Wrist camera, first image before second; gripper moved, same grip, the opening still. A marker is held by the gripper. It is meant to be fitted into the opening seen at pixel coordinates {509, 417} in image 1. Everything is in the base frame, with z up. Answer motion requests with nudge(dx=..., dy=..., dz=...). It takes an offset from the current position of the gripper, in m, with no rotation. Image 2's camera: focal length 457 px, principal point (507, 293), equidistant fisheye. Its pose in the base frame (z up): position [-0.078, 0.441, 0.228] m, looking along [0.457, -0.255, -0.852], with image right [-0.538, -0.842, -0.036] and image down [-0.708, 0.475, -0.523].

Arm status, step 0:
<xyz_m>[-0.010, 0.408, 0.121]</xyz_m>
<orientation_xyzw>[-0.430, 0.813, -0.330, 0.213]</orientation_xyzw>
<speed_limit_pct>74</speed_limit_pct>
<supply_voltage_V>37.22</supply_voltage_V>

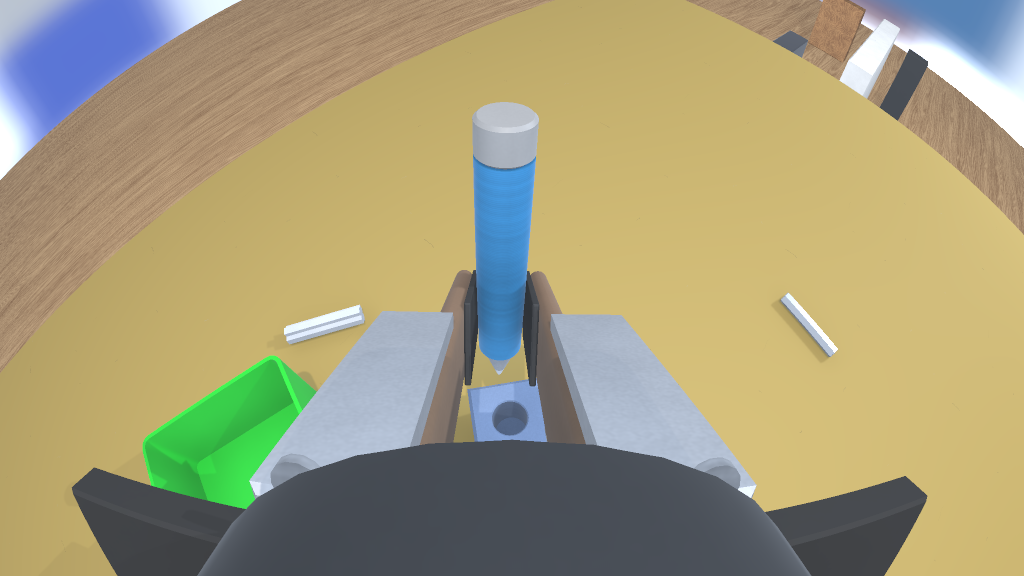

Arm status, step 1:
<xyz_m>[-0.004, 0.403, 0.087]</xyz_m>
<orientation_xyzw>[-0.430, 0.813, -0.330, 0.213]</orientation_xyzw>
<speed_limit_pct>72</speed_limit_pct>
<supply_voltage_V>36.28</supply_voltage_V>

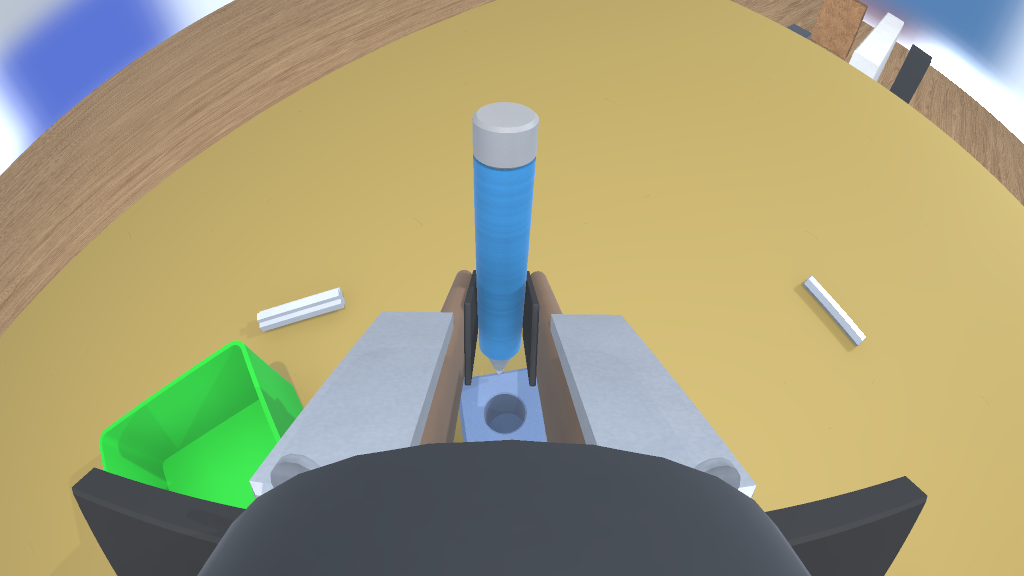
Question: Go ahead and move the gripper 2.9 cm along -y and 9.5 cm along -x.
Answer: nudge(dx=-0.095, dy=-0.029, dz=0.000)
